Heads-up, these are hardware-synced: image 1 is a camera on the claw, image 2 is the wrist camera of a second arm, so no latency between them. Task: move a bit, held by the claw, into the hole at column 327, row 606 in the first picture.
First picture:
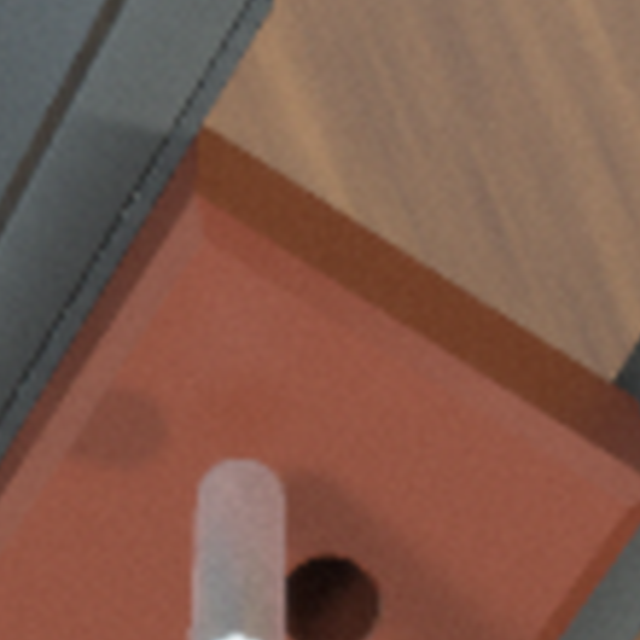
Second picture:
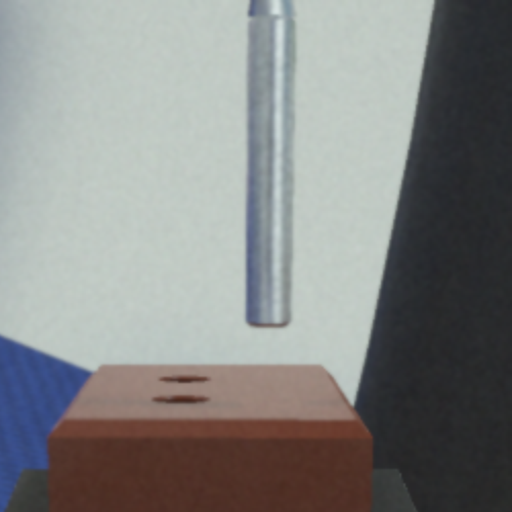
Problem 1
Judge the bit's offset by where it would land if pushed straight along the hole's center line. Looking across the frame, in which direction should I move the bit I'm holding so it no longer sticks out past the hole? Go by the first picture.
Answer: To the right.
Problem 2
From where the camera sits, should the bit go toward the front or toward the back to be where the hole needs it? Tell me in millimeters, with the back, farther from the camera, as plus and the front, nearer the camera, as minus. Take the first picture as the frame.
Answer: +10.3 mm
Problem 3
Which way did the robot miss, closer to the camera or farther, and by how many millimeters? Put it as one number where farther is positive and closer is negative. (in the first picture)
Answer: -10.3 mm
